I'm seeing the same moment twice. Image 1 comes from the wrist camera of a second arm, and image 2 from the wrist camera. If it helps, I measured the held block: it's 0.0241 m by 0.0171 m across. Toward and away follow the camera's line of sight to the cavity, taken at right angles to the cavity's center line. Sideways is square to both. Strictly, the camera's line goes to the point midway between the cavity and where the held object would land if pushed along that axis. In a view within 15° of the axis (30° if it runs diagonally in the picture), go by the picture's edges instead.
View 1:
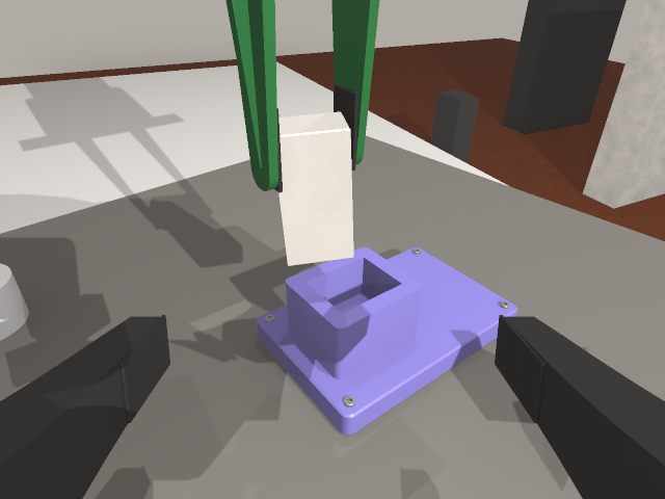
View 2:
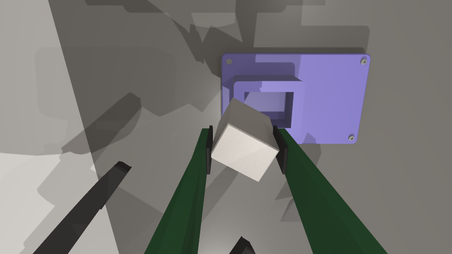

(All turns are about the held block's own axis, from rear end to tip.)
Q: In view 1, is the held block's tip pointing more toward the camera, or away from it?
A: Away
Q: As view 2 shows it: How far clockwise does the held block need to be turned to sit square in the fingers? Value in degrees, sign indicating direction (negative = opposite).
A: -28
